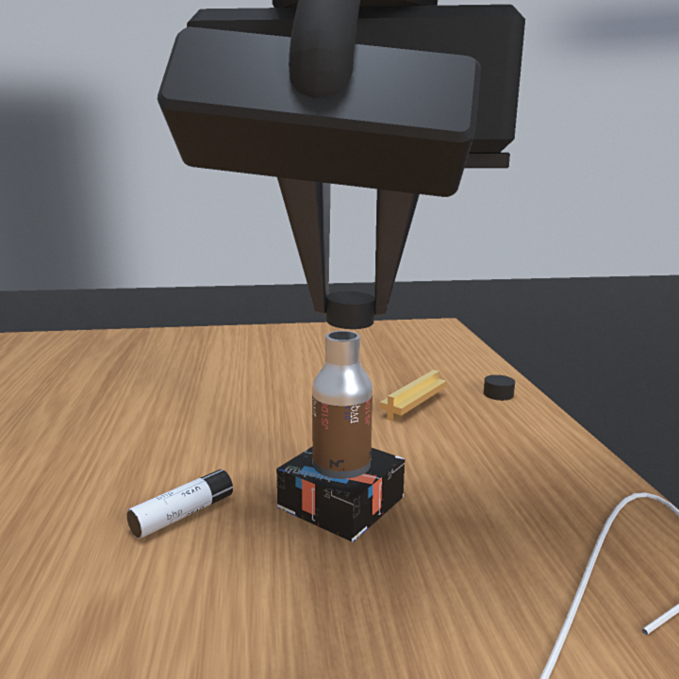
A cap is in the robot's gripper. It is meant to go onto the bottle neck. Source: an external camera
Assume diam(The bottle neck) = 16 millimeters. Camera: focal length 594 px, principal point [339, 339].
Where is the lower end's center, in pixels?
[349, 321]
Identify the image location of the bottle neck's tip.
[342, 335]
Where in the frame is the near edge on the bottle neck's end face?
[342, 341]
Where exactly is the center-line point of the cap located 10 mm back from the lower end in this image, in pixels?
[350, 300]
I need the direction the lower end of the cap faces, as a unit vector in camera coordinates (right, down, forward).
[-0.04, 0.94, 0.34]
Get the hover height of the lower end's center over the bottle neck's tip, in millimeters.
7 mm
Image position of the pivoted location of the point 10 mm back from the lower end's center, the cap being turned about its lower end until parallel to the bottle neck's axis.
[350, 300]
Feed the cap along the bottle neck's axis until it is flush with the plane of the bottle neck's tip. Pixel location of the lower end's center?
[349, 337]
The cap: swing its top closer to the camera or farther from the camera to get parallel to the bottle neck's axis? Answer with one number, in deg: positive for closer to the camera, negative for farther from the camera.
-2
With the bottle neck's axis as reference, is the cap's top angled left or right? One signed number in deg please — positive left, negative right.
-2
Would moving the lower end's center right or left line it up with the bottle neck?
left
